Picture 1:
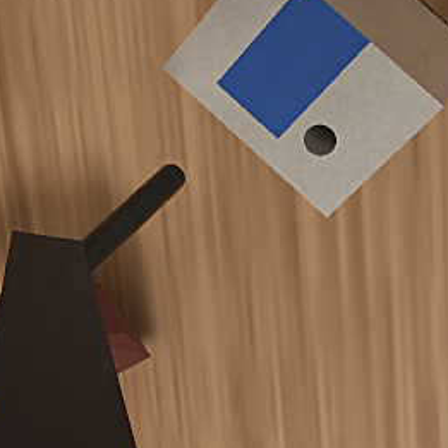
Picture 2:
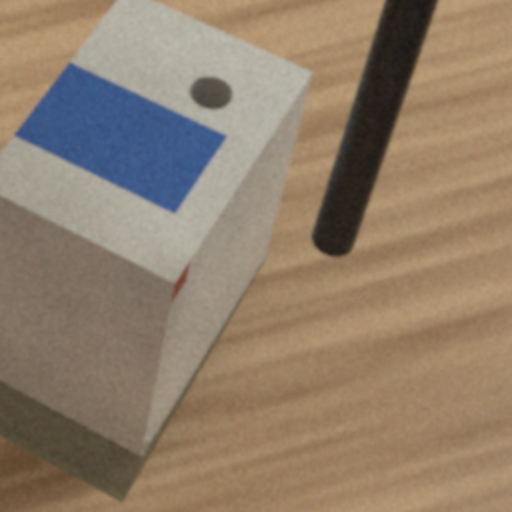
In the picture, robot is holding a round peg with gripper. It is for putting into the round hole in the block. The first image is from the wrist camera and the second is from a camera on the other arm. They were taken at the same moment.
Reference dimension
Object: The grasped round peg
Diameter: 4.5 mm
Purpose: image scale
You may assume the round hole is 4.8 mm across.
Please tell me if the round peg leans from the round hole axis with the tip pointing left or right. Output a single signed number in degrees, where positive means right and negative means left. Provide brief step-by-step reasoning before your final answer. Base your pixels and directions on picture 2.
Tip at (333, 239)
30 mm back along its center line: (395, 50)
If it were straight, that would be at (388, 49)
The difference has a component of 6.9 px right
At about 11.05 px/mm, that's 6.9 / 11.05 = 0.6 mm
Its rear end leans asin(0.6 / 30) = 1° that way, so its tip points left
Answer: -1
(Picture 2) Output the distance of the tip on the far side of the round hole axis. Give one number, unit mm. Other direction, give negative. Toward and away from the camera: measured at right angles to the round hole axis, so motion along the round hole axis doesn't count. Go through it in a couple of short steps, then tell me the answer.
Picture 2: tip at (333, 239), round hole at (211, 92)
Picture 1: tip at (171, 177), round hole at (319, 140)
Let g be the gap along the axis, d the offset away from picture 2's camera, and s the offset to the right in picture 2
s ≈ 16.2 mm
In picture 2 it looks -12.6 mm out along the axis: 0.65 g + 0.76 d - 0.04 s = -12.6
In picture 1 it looks -14.2 mm across the axis (right is positive): 0.98 d + 0.18 s = -14.2
Solving: g = 2.0 mm, d = -17.5 mm
Answer: -17.5
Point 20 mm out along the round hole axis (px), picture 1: (283, 183)
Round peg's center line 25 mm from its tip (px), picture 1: (108, 237)
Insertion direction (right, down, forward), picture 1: [0.46, -0.38, 0.80]
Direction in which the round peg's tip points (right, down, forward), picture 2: [-0.04, 0.65, 0.75]
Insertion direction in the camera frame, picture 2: [-0.02, 0.66, 0.75]
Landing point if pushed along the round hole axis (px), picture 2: (329, 250)
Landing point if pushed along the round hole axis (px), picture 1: (176, 173)
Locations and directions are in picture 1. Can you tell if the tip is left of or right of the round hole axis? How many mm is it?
Left, 22.0 mm
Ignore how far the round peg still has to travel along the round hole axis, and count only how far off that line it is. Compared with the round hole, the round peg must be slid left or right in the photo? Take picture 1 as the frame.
Right
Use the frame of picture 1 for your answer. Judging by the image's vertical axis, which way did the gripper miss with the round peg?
Down
